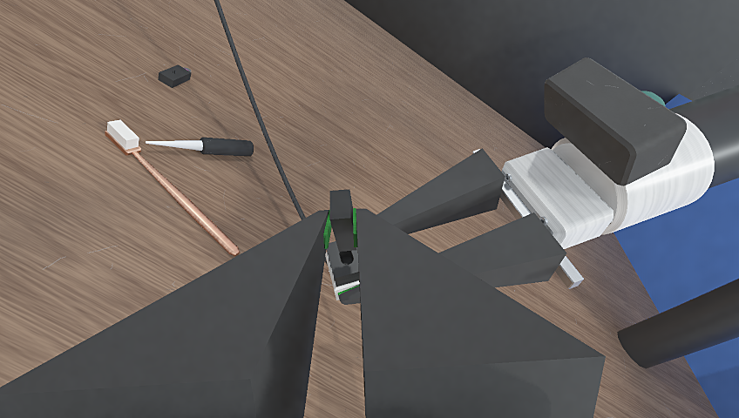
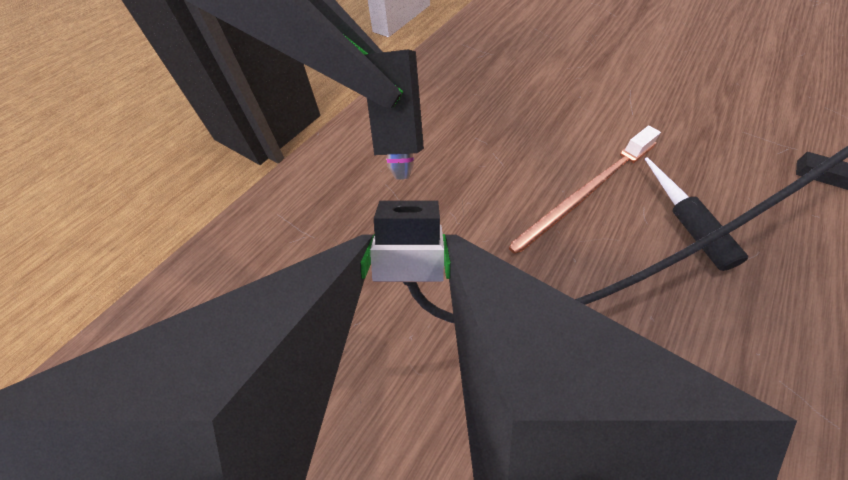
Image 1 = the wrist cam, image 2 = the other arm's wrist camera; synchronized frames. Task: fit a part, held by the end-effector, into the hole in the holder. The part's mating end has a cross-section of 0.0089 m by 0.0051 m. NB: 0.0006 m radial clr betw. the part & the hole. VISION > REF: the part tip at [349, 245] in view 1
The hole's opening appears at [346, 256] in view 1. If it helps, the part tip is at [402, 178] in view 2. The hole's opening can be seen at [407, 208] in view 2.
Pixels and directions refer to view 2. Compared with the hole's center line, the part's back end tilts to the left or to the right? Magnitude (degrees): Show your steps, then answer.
Tip at [402, 178]
30 mm back along its center line: [391, 80]
If it were straight, that would be at [399, 79]
The difference has a component of 8.1 px to the left
At about 3.35 px/mm, that's 8.1 / 3.35 = 2.4 mm
Its back end leans asin(2.4 / 30) = 5° that way, so its tip points to the right
=> Left, 5 deg

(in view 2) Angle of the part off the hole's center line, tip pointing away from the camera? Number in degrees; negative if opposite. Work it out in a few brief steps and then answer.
If it were straight, the part would be seen about 74° from end-on
It's seen about 78° from end-on
Its back end leans 78 - 74 = 4° further from the camera, so its tip points nearer to the camera
=> -4

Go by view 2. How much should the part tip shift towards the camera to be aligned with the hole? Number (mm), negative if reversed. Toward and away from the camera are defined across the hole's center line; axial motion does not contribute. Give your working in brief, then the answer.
View 2: tip at [402, 178], hole at [407, 208]
View 1: tip at [349, 245], hole at [346, 256]
Let g be the gap along the axis, d the offset away from view 2's camera, and s the offset to the right in view 2
s ≈ -1.7 mm
In view 2 it looks 10.1 mm out along the axis: 0.94 g + 0.35 d = 10.1
In view 1 it looks 2.2 mm across the axis (right is positive): -0.98 d - 0.18 s = 2.2
Solving: g = 11.5 mm, d = -1.9 mm
=> -1.9

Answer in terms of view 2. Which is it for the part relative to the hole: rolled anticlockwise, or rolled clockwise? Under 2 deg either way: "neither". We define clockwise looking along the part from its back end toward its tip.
Clockwise
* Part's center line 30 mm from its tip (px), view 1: [342, 213]
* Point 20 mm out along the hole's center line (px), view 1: [343, 234]
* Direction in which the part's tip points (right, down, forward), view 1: [0.05, 0.55, 0.83]
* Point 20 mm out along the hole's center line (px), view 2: [406, 151]
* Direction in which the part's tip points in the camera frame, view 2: [0.08, 0.93, 0.37]
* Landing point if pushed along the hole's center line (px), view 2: [403, 211]
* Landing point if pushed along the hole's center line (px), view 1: [350, 257]

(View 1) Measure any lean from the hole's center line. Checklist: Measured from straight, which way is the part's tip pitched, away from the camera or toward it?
The tip is pitched 5° away from the camera.

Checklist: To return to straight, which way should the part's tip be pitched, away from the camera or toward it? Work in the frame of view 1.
The tip should be pitched 5° toward the camera.

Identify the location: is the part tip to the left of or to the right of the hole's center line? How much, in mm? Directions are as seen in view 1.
Right, 2.2 mm

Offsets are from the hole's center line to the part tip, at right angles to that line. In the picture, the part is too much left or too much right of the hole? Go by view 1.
Too much right
